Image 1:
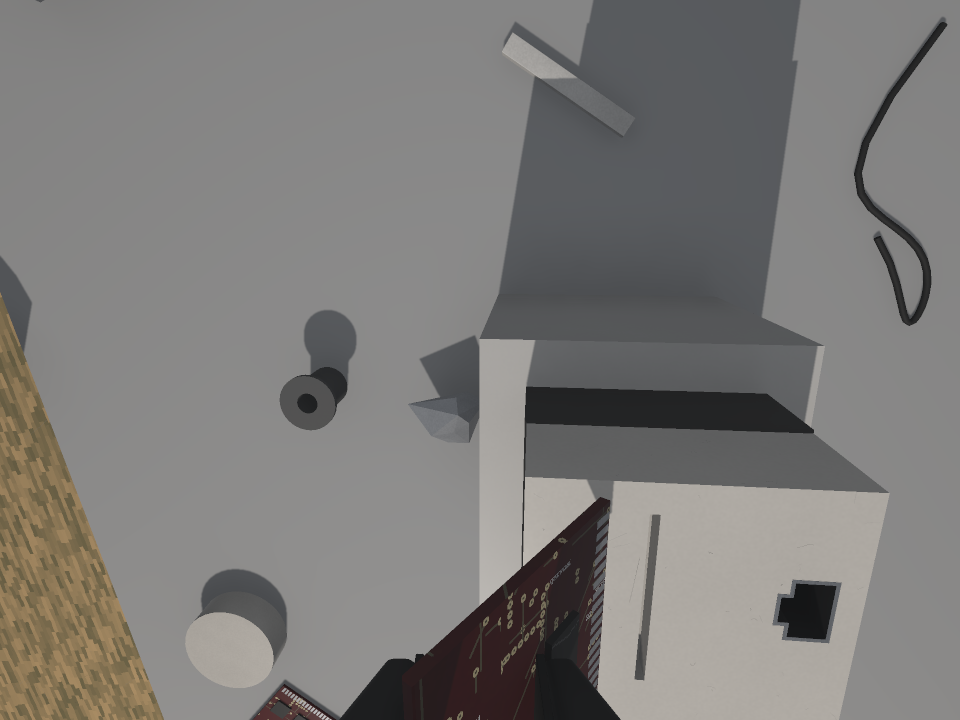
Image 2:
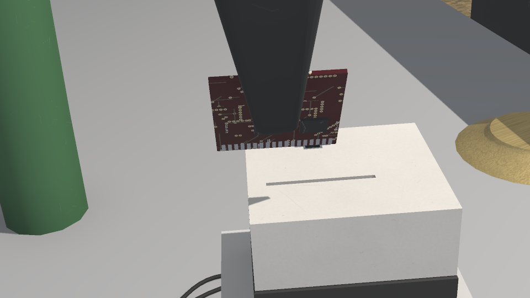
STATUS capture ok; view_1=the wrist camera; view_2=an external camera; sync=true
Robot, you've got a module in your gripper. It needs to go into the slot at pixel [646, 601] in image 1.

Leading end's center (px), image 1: (598, 608)
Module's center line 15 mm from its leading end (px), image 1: (546, 672)
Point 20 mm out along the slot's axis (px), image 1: (672, 687)
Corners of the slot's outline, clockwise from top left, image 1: (649, 514), (660, 514), (644, 680), (634, 679)
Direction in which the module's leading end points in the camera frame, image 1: [0.63, -0.22, 0.75]
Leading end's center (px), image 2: (276, 145)
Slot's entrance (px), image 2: (320, 180)
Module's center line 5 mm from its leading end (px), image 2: (276, 137)
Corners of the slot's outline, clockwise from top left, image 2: (266, 183), (374, 174), (375, 177), (266, 185)
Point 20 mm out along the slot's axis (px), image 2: (319, 129)
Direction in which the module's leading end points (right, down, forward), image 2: [0.00, 0.49, 0.87]
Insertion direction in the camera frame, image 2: [0.06, 0.89, 0.46]
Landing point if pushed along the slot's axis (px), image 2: (279, 202)
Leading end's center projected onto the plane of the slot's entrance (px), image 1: (585, 528)
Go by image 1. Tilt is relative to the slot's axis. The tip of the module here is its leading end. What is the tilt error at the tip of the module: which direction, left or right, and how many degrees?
Right, 32°
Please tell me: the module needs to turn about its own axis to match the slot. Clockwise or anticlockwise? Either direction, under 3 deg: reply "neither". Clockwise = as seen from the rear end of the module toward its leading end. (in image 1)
neither
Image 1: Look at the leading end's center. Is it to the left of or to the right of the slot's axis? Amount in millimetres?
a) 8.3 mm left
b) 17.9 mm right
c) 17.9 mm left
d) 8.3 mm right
a
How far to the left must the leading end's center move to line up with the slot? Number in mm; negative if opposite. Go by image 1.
-8.3
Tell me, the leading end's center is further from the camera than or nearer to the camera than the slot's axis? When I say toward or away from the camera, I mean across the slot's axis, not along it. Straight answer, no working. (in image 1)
Nearer
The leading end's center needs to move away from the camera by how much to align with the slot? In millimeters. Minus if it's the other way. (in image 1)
18.2
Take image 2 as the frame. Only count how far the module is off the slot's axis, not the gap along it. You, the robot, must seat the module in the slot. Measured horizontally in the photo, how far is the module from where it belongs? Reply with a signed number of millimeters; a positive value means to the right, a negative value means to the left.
-14.4 mm
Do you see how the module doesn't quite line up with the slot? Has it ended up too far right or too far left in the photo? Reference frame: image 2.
It's ended up too far left.
